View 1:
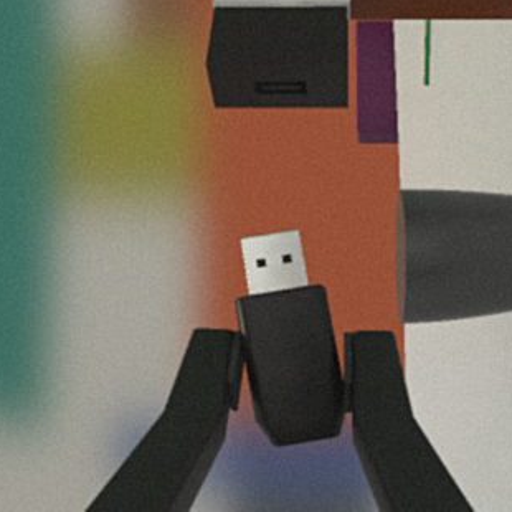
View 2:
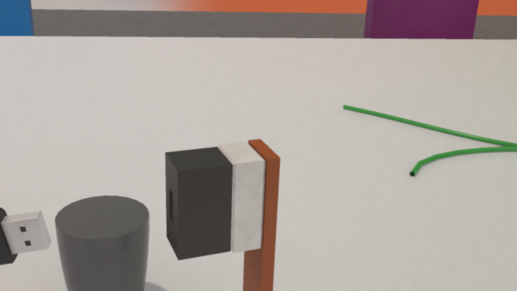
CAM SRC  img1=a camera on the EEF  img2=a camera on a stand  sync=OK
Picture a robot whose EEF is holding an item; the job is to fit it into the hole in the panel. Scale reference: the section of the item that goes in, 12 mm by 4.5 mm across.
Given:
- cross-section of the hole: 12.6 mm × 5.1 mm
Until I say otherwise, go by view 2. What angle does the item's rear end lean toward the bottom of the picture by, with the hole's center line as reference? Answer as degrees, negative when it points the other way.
0

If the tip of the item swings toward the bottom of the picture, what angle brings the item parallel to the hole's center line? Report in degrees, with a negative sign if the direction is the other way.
0

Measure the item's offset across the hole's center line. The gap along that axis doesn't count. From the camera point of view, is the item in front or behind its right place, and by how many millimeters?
In front, 3.3 mm

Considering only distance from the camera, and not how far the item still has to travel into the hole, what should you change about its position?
Move it farther from the camera

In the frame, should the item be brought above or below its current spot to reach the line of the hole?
Above

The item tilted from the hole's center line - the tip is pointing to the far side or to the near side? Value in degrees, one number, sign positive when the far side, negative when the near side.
-22

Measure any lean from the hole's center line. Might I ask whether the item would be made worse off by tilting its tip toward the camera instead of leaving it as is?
Yes

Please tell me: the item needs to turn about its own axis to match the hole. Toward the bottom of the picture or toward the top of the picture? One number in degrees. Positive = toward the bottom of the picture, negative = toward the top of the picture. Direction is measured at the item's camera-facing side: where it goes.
-1
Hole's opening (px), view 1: (280, 87)
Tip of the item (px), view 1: (270, 235)
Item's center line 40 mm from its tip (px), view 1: (304, 425)
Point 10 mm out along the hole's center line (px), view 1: (278, 121)
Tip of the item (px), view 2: (45, 229)
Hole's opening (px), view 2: (171, 206)
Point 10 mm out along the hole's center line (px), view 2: (142, 210)
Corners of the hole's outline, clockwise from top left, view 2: (169, 187), (173, 193), (173, 226), (169, 219)
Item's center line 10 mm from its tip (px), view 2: (14, 234)
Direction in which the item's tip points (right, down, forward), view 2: [0.99, -0.15, -0.02]
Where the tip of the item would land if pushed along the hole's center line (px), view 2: (174, 211)
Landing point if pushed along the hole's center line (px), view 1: (279, 78)
